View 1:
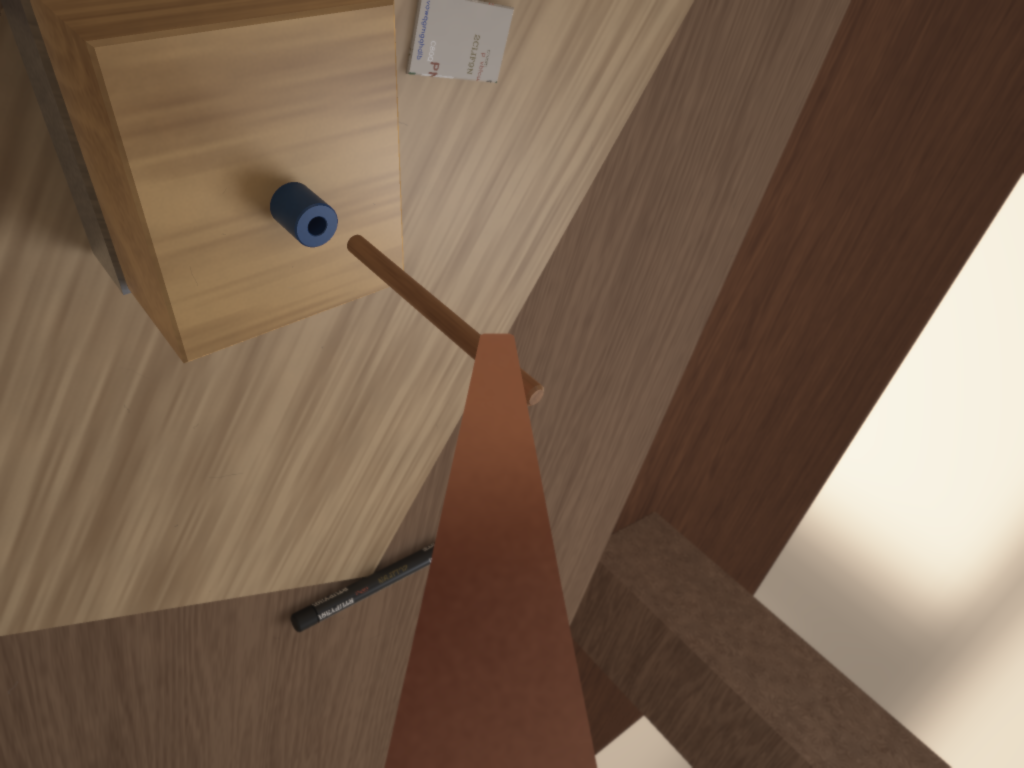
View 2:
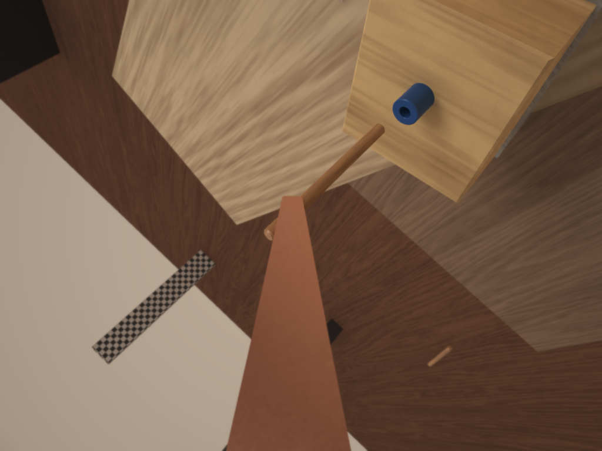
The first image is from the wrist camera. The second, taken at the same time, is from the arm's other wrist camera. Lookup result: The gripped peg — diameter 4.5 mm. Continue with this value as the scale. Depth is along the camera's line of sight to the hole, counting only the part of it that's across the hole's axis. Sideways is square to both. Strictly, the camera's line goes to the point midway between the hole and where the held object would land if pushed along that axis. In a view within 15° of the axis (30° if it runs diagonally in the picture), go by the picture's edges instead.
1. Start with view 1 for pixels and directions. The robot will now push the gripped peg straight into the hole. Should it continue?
No. Shift the gripped peg 3 mm down in the image and 1 mm towards the camera. Then push it straight in.
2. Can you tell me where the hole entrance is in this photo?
[317, 226]
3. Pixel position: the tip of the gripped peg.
[354, 242]
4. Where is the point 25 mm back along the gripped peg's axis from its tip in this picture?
[417, 296]
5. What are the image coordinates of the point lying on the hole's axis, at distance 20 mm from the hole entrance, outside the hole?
[362, 266]
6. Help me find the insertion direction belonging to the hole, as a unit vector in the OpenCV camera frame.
[-0.64, -0.55, 0.54]
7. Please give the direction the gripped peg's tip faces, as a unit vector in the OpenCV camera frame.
[-0.64, -0.55, 0.54]
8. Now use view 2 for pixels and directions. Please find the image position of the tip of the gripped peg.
[380, 128]
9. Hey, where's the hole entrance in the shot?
[404, 112]
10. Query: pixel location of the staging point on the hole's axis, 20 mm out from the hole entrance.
[375, 141]
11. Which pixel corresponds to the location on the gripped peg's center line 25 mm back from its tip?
[340, 166]
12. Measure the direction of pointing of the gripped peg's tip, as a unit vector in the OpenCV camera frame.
[0.63, -0.63, 0.45]
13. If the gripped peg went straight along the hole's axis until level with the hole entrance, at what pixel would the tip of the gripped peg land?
[398, 111]
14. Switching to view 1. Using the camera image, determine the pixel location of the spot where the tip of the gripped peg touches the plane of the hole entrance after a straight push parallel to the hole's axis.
[327, 219]
